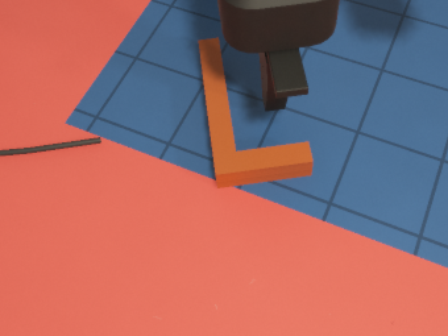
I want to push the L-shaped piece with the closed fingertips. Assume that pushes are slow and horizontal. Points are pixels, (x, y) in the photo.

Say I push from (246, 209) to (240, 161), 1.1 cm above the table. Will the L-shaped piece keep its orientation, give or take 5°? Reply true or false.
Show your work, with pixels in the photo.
In the photo, it goes mostly up.
The center of mass is at (233, 124).
The push's line passes through the center of mass.
Pushing up, through the center of mass, slides it with almost no turn.
Answer: true
